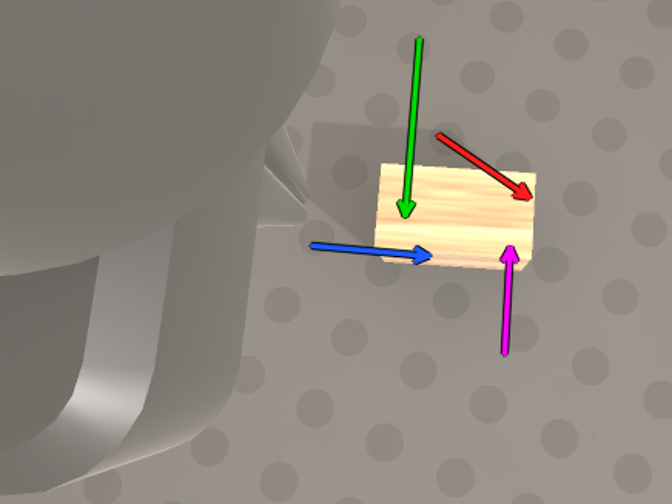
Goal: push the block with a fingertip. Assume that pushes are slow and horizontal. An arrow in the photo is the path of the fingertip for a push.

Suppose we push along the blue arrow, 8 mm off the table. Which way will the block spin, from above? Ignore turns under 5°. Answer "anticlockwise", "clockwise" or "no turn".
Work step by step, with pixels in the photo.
The push goes from (312, 245) to (428, 256).
In the photo, it goes mostly right.
The center of mass is at (455, 220).
The push's line passes below the center of mass.
Pushing right, below the center of mass, turns it counterclockwise.
Answer: anticlockwise
